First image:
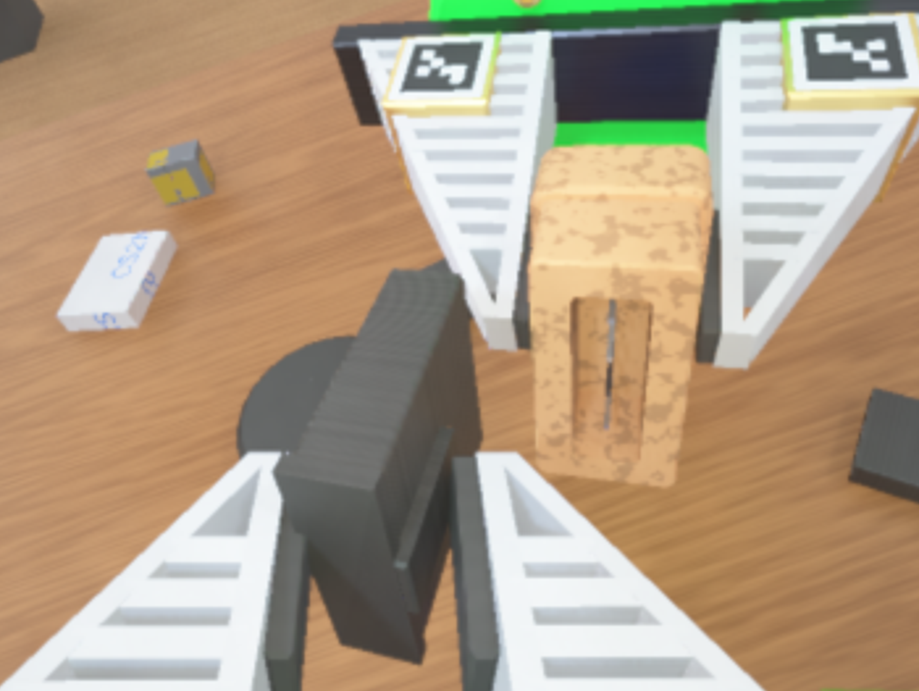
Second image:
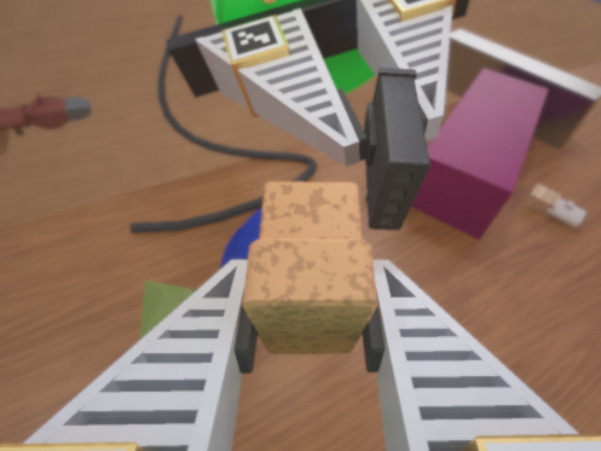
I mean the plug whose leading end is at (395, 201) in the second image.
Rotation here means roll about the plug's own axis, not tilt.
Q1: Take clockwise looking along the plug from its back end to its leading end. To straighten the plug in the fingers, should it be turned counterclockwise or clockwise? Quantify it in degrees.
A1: Clockwise, 10°

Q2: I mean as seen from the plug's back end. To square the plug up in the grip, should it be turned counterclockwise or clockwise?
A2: Clockwise

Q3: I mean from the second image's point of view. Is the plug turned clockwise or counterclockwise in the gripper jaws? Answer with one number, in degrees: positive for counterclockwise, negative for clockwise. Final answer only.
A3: -10
